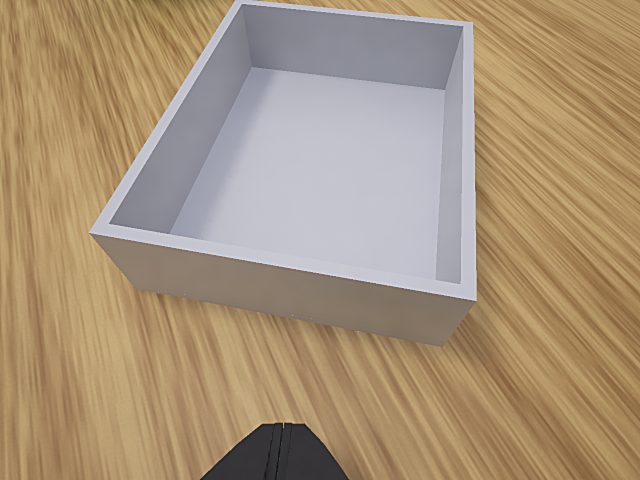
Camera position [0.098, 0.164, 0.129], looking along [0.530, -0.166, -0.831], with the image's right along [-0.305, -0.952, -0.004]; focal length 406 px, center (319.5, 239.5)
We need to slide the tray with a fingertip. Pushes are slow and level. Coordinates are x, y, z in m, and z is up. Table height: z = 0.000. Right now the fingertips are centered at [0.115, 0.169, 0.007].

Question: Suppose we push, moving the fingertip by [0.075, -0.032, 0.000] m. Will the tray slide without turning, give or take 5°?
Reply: Yes.

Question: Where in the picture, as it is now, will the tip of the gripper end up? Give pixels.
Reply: [315, 208]

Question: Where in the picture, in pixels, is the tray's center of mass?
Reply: [321, 153]

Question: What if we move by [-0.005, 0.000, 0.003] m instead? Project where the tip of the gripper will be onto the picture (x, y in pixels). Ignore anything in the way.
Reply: [288, 466]

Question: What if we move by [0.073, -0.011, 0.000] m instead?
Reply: [262, 226]
